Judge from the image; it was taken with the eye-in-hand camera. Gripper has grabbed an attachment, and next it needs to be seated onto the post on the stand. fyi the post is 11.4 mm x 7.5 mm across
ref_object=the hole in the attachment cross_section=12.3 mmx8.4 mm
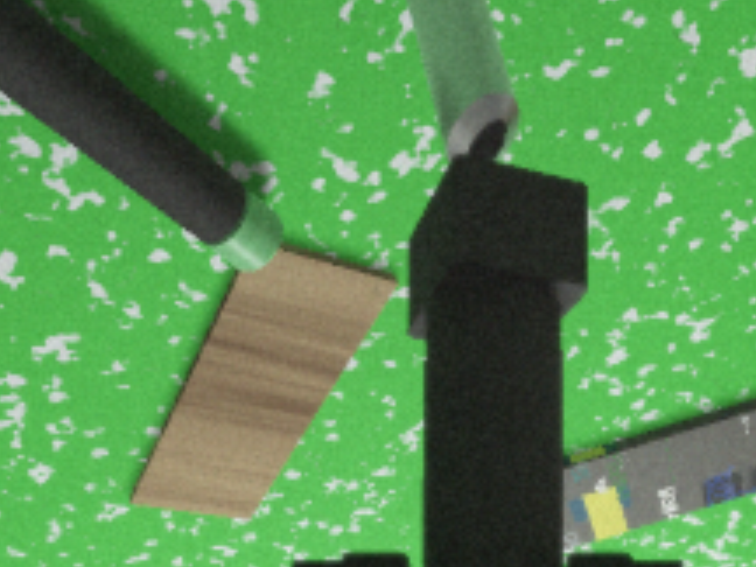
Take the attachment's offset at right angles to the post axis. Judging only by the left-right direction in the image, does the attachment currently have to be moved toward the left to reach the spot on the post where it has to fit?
No
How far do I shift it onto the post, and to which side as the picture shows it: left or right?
1.0 mm to the right
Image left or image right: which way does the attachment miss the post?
Image left
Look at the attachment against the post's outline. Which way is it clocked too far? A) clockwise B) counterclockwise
B
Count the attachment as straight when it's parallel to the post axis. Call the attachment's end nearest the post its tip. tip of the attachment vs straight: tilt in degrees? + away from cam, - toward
-14°
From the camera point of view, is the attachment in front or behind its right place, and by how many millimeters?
Behind, 1.3 mm
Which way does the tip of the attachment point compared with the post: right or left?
Right
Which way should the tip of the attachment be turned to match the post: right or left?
Left
